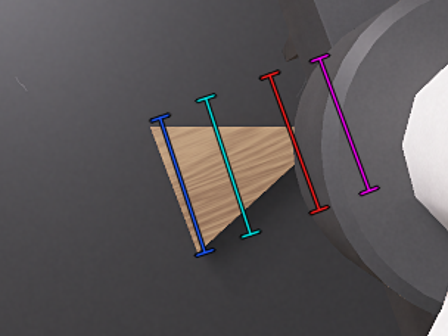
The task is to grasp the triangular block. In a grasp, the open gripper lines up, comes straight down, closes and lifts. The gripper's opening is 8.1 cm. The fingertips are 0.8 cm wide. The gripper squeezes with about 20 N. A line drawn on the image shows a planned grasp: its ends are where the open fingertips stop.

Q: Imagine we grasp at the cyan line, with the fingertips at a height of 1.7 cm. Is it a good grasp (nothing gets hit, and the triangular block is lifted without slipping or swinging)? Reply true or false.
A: true
